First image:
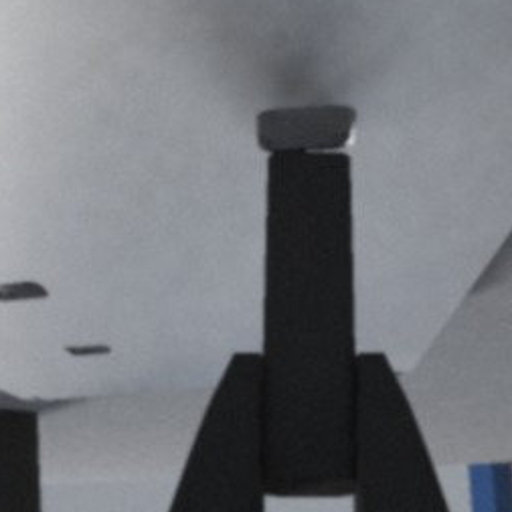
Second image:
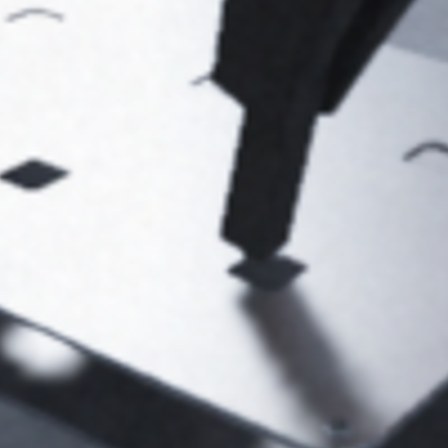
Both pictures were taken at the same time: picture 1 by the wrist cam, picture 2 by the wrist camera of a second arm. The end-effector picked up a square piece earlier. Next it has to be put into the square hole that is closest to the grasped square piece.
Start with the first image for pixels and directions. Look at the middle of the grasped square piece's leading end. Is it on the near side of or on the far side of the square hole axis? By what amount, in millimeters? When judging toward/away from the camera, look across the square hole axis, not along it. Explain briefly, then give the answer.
The first image: tip at (309, 173), square hole at (305, 130)
The second image: tip at (253, 241), square hole at (267, 268)
Let g be the gap along the axis, d the offset away from the first image's camera, and s the offset to the right in the first image
s ≈ 0.0 mm
In the first image it looks 5.4 mm out along the axis: 0.89 g + 0.46 d = 5.4
In the second image it looks -2.4 mm across the axis (right is positive): -0.81 d - 0.58 s = -2.4
Solving: g = 4.5 mm, d = 3.0 mm
Answer: far side, 3.0 mm
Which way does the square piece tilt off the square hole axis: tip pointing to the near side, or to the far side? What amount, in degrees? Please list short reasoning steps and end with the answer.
If it were straight, the square piece would be seen about 66° from end-on
It's seen about 56° from end-on
Its back end leans 66 - 56 = 10° to the near side, so its tip points to the far side
Answer: far side, 10 degrees
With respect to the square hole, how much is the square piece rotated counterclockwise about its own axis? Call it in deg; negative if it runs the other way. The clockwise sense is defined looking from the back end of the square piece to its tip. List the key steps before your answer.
Across its tip, its midline runs from (268, 173) to (349, 173)
Matched to the square hole, that would run from (268, 173) to (349, 173)
So it's rolled about 0°
Answer: 0
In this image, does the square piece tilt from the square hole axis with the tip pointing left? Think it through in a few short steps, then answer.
Tip at (309, 173)
30 mm back along its center line: (309, 405)
If it were straight, that would be at (327, 414)
The difference has a component of 17.1 px left
At about 8.94 px/mm, that's 17.1 / 8.94 = 1.9 mm
Its back end leans asin(1.9 / 30) = 4° that way, so its tip points right
Answer: no
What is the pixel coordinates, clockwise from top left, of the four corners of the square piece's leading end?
(266, 150), (351, 150), (348, 195), (270, 195)
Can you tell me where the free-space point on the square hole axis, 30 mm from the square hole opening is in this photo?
(324, 371)
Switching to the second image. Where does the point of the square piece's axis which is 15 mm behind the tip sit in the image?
(268, 167)
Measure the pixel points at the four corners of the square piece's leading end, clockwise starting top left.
(212, 237), (248, 218), (293, 244), (257, 264)
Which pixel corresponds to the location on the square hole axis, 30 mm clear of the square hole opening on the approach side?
(267, 113)
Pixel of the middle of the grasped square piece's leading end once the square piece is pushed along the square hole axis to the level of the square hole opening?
(253, 263)
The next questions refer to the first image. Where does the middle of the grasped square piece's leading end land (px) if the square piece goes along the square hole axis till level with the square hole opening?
(306, 140)
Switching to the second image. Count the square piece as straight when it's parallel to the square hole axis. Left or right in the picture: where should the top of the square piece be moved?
Left
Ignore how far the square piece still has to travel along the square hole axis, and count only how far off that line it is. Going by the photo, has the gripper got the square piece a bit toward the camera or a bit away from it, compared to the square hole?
A bit away from the camera, 1.8 mm.
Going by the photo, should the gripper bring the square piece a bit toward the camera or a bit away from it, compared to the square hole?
A bit toward the camera, 1.8 mm.
